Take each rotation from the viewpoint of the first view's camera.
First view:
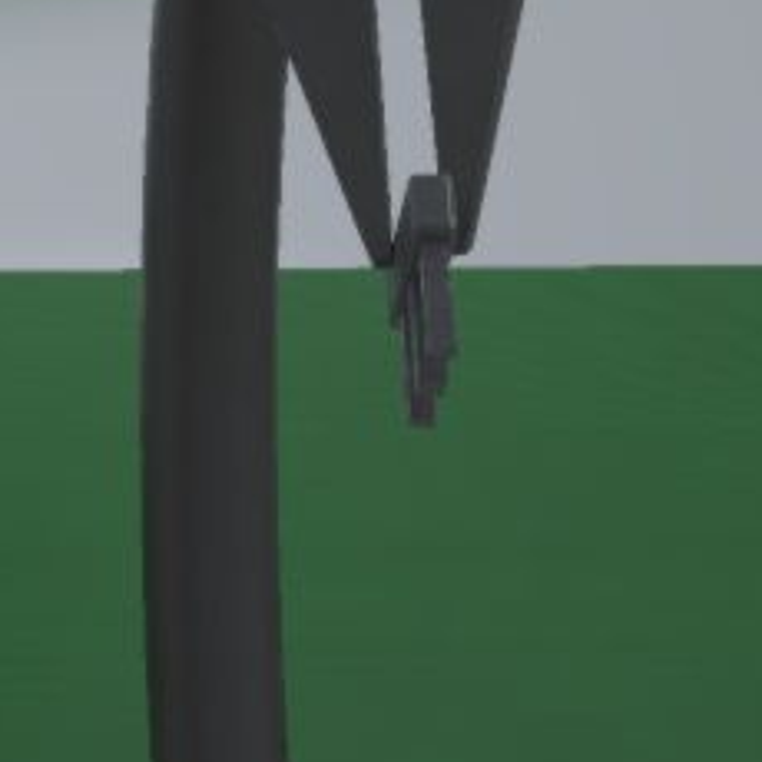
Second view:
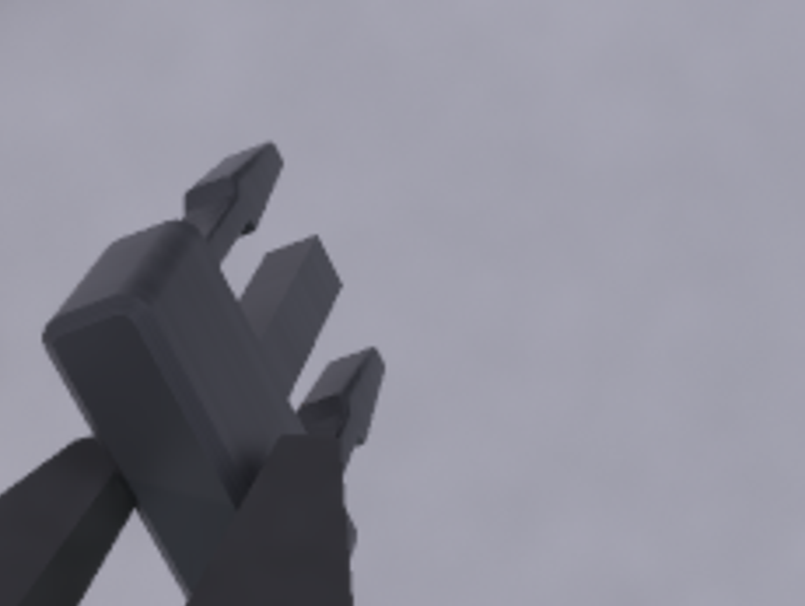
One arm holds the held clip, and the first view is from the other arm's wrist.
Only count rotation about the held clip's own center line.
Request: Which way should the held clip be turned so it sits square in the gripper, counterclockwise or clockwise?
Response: Counterclockwise
